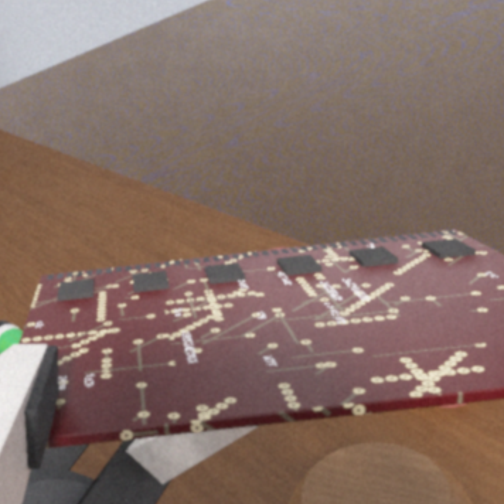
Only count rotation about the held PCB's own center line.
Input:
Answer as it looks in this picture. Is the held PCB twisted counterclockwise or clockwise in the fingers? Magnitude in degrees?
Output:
counterclockwise, 6°
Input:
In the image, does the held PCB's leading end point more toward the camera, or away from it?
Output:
away
